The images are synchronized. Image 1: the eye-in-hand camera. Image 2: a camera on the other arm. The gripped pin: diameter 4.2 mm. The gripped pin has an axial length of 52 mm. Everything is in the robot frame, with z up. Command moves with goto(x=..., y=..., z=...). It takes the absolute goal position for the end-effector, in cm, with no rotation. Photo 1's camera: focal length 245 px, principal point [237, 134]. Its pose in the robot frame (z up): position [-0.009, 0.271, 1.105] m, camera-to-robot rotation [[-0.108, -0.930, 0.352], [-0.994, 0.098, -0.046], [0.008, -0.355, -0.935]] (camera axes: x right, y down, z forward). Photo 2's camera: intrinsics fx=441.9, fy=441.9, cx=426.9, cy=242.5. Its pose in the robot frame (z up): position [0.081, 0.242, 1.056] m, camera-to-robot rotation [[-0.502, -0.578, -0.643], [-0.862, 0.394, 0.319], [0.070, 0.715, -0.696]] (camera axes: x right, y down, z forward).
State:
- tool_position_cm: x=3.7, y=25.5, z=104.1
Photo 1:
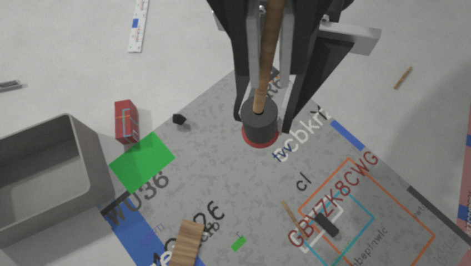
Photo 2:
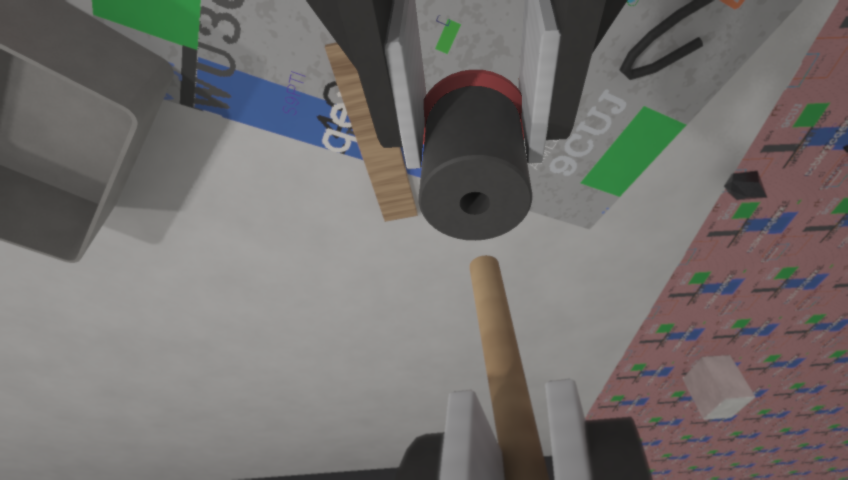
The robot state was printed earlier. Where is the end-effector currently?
x=3.7, y=25.5, z=104.1
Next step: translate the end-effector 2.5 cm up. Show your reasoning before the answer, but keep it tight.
Now at x=3.7, y=25.5, z=104.1
Move by x=0.0, y=0.0, z=2.5
x: 3.7 + 0.0 = 3.7
y: 25.5 + 0.0 = 25.5
z: 104.1 + 2.5 = 106.6
So: goto(x=3.7, y=25.5, z=106.6)
